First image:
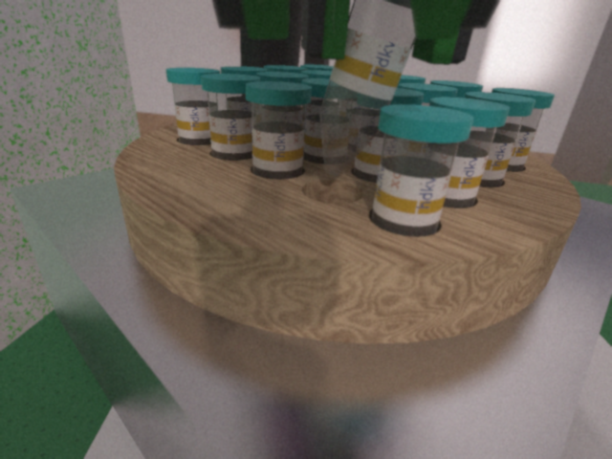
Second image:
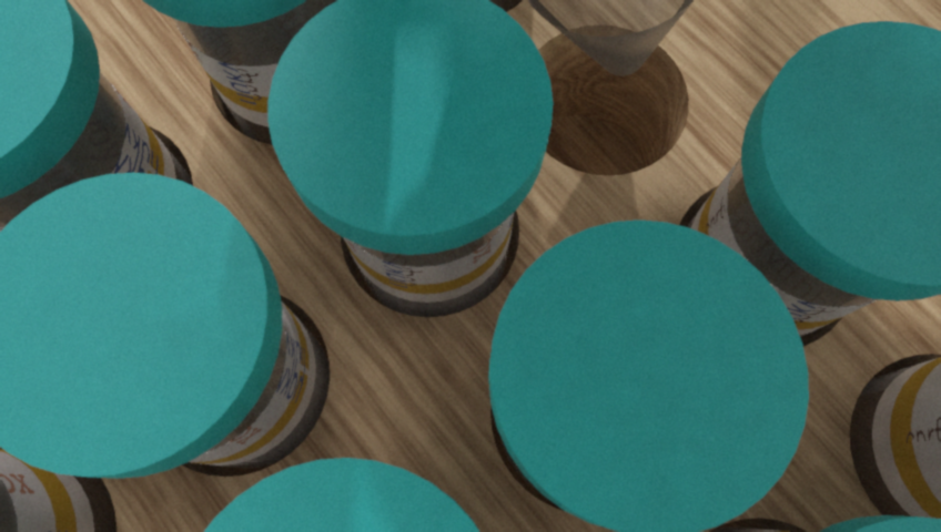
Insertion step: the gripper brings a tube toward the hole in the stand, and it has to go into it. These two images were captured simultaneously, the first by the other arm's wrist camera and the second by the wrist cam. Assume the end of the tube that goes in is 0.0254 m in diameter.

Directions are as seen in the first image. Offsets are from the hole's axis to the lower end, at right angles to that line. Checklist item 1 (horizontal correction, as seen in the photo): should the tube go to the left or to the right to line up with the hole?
Right
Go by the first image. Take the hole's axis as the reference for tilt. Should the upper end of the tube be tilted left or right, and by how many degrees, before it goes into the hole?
Left, 14 degrees
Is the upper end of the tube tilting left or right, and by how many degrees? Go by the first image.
Right, 14 degrees
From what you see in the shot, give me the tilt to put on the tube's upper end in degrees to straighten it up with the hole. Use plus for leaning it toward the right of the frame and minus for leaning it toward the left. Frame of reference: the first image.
-14°
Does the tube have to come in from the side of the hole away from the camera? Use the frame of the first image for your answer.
No
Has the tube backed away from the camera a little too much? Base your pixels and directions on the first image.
No
